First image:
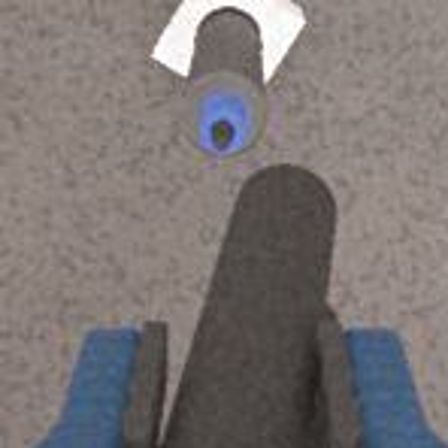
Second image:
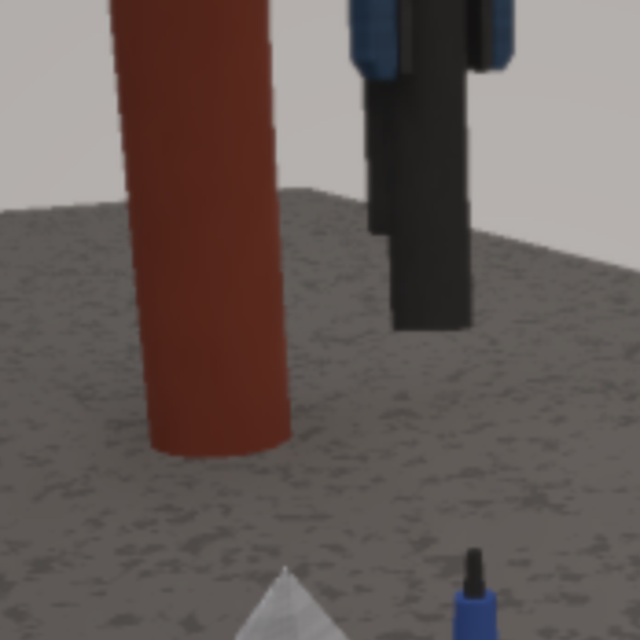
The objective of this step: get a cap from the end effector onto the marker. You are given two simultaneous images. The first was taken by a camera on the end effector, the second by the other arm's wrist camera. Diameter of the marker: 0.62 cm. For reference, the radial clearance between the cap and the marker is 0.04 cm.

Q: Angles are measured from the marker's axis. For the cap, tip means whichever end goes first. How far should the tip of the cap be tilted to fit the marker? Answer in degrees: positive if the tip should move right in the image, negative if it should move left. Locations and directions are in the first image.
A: -6°

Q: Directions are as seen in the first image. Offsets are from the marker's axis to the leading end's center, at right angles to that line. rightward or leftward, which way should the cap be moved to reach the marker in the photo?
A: leftward

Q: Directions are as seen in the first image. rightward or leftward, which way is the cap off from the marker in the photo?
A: rightward

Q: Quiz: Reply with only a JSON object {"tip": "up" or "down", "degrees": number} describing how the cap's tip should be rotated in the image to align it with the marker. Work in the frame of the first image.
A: {"tip": "down", "degrees": 7}

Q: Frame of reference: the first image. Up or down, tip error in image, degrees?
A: Up 7°

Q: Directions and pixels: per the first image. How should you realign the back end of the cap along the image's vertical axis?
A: Tilt it up
